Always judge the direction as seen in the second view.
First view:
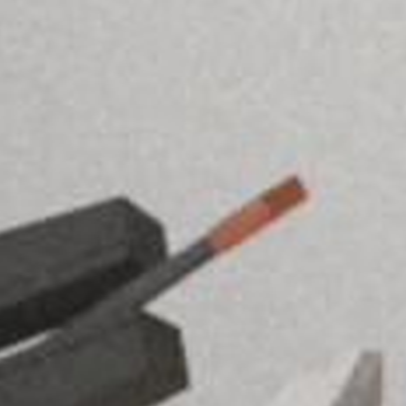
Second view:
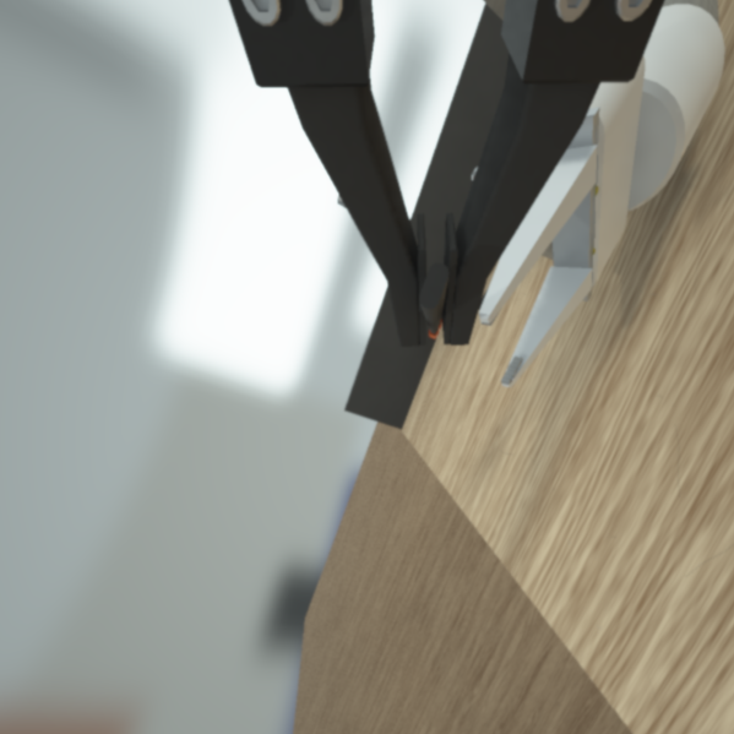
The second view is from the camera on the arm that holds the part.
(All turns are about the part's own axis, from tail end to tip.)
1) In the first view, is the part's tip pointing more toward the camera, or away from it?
toward
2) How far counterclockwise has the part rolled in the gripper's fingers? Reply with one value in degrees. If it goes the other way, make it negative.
-23
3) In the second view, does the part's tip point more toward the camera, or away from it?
away
